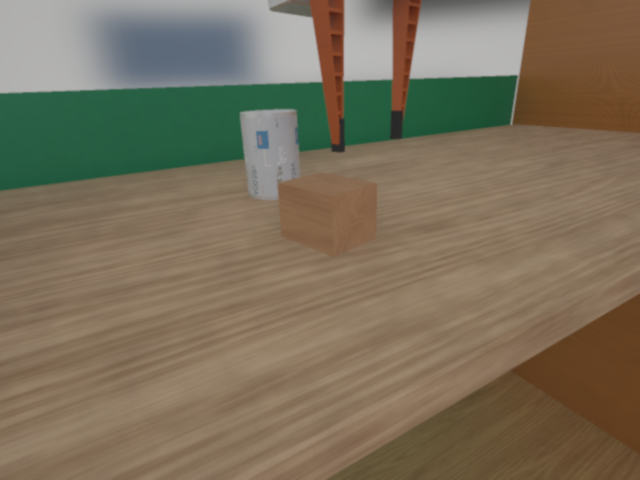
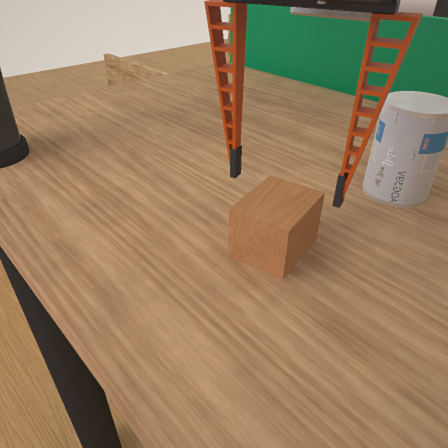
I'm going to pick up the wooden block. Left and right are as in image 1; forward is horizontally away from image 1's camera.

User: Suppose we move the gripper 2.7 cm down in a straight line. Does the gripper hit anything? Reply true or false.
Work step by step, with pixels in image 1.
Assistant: Path of the gripper's tip: (369, 144) to (369, 175)
Height above the table: 9.0 cm to 6.4 cm
Nothing is in the way.
Answer: false
